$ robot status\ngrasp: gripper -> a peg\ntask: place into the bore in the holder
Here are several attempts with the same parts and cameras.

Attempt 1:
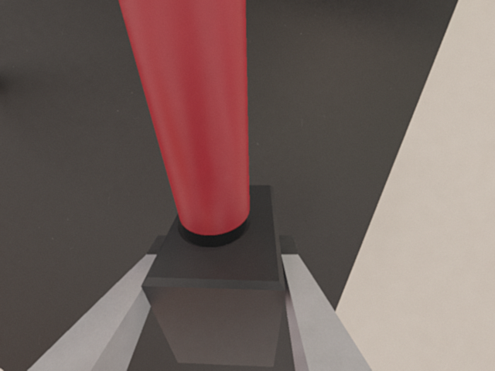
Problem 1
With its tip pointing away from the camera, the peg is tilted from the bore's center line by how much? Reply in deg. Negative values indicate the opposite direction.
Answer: 2
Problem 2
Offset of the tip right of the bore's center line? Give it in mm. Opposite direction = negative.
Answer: 0.7
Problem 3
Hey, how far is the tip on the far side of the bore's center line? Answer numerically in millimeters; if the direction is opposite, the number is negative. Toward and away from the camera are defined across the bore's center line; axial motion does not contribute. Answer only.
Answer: -5.6
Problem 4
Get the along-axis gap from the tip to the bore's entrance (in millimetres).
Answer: 9.0 mm

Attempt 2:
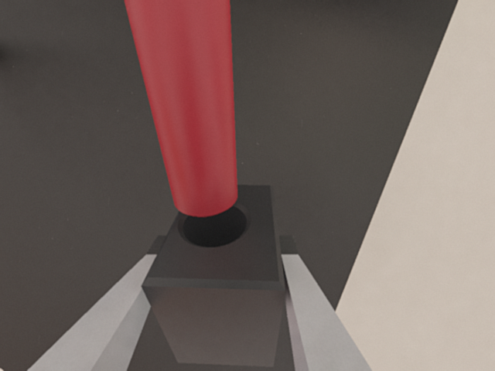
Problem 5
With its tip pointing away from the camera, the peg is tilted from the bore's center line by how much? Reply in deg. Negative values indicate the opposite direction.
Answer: 0
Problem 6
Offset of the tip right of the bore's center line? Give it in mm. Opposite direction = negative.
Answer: -2.6
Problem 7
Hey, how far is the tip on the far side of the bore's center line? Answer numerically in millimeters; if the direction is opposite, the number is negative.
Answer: 6.6
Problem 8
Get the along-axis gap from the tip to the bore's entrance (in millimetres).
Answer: 8.1 mm

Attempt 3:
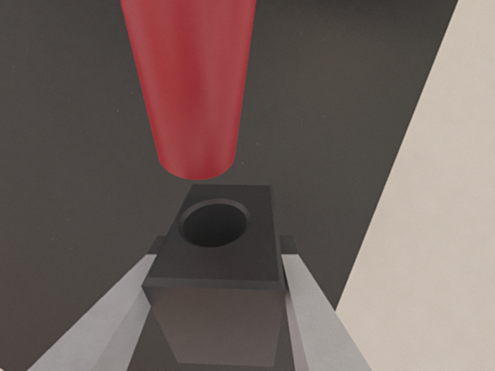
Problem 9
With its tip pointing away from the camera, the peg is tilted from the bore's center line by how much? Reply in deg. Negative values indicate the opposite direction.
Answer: 19
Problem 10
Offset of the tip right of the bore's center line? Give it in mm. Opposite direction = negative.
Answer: -3.7
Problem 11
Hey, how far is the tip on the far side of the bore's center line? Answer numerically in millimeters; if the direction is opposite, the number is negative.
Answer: 4.1
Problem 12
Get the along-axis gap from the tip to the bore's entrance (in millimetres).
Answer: 32.8 mm

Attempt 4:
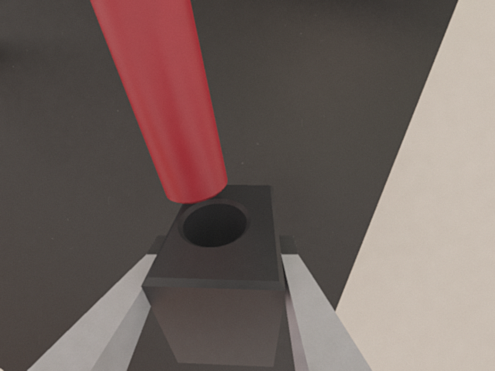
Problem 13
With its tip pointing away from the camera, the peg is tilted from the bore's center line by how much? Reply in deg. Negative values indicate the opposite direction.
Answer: -5
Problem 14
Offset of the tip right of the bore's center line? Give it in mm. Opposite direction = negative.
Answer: -5.9
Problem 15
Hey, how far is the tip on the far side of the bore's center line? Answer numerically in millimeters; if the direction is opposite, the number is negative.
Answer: 12.2
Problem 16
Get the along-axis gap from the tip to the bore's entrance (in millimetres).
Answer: 11.5 mm

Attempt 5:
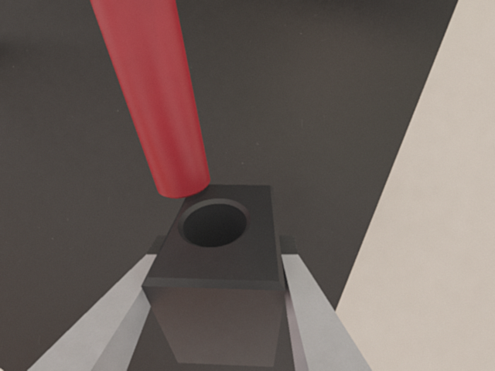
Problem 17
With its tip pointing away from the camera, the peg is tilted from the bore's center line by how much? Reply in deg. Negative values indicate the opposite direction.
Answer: -3
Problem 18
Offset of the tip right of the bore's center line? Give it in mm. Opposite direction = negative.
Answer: -12.4
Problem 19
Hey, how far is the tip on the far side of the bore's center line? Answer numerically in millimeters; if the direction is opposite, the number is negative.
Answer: 32.5
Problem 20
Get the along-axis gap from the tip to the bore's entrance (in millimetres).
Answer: 2.2 mm

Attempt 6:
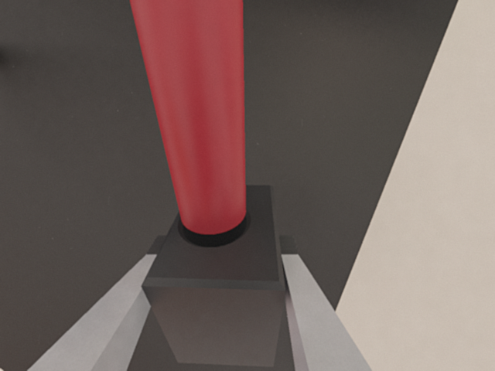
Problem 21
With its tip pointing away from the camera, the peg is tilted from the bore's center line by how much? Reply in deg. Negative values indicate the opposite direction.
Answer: 0
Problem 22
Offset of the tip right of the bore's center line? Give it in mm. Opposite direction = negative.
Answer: 0.0
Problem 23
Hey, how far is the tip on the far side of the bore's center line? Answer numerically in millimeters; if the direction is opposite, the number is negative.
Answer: 0.0
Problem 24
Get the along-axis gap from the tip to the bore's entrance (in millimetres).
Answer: 3.4 mm

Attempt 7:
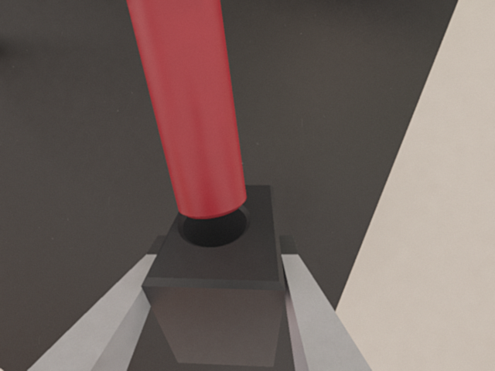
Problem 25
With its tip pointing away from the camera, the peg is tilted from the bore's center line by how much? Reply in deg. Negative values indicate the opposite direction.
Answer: -15
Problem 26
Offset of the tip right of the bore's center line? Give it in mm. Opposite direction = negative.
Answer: 0.3
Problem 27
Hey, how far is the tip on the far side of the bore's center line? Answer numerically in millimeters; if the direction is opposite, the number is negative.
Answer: -2.4
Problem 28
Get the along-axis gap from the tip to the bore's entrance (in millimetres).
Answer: 10.7 mm

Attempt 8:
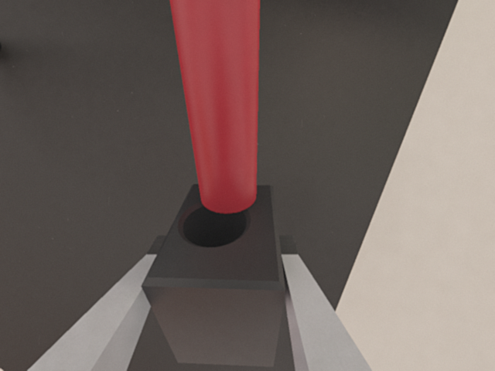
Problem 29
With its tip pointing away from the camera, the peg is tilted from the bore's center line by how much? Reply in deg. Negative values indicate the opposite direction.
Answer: 0
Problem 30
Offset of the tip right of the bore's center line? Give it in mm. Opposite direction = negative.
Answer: 8.3
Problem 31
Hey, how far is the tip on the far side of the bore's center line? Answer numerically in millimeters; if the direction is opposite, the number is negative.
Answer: 16.4
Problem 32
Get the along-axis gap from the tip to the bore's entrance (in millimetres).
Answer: 0.1 mm
